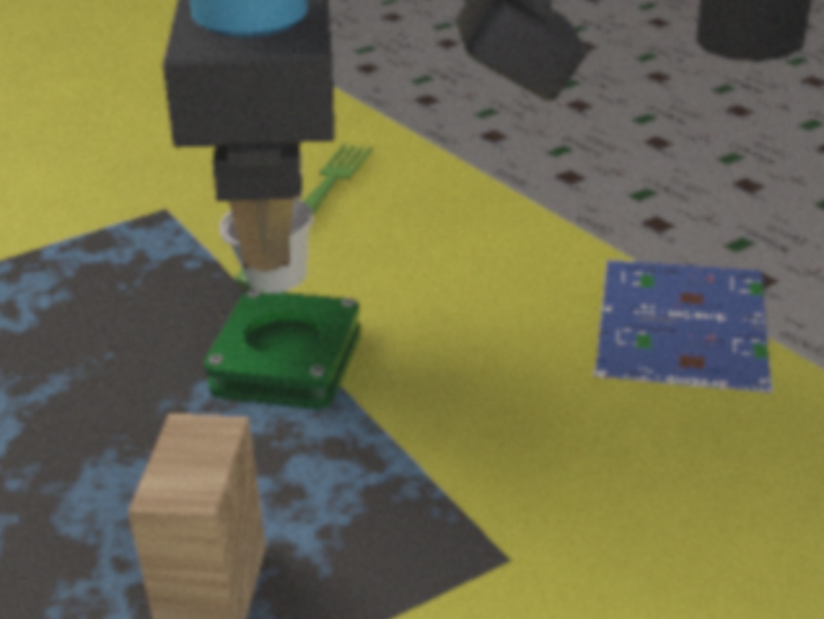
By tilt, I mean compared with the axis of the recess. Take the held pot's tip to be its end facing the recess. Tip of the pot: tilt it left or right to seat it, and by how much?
Left by 5°

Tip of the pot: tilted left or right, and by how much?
Right by 5°

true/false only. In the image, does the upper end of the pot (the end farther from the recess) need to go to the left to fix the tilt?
false
